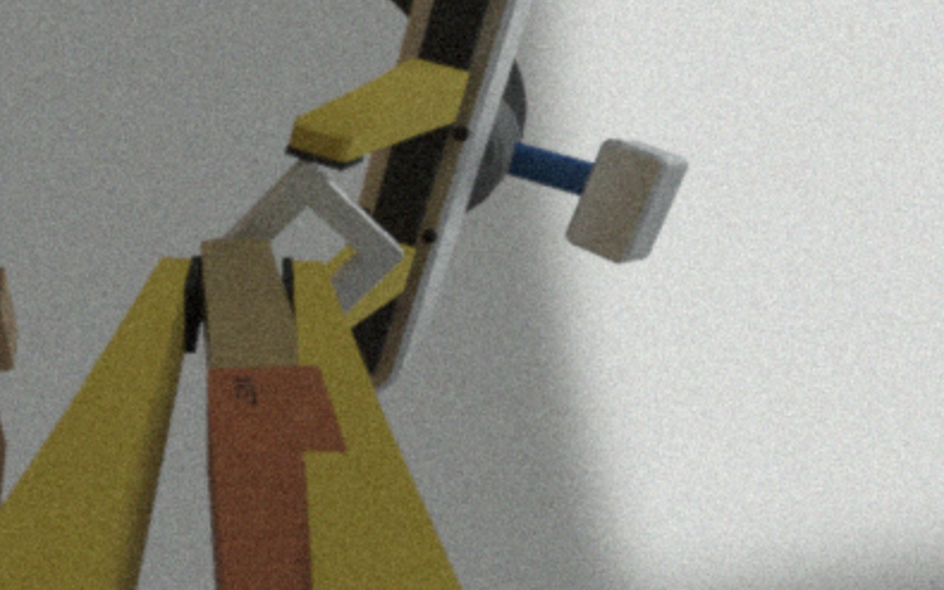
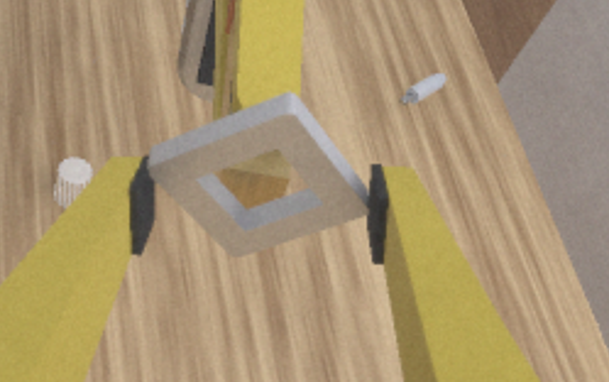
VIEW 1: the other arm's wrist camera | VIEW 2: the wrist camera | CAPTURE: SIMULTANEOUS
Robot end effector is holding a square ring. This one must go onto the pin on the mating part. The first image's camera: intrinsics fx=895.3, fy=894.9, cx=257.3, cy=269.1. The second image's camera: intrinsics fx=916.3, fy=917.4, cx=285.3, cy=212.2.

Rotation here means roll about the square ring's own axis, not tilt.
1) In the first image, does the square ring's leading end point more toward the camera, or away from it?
toward
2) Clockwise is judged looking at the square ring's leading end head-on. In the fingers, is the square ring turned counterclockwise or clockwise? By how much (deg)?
clockwise, 31°
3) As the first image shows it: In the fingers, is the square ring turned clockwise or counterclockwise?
clockwise
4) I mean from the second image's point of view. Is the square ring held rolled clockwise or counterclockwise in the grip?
counterclockwise
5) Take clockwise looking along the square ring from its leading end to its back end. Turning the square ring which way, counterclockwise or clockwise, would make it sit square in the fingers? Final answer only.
counterclockwise
